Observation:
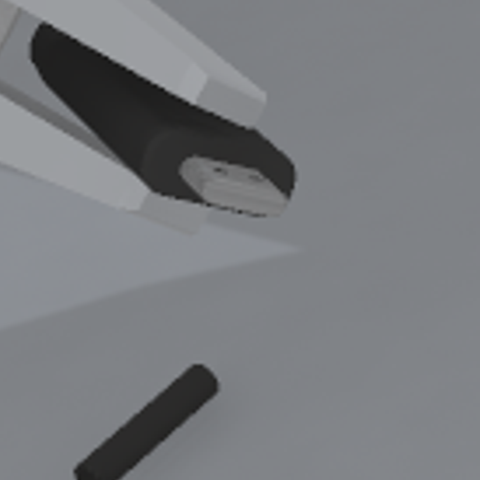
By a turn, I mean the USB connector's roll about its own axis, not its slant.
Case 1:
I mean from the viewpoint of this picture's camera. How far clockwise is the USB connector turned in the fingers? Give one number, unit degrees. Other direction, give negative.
-12
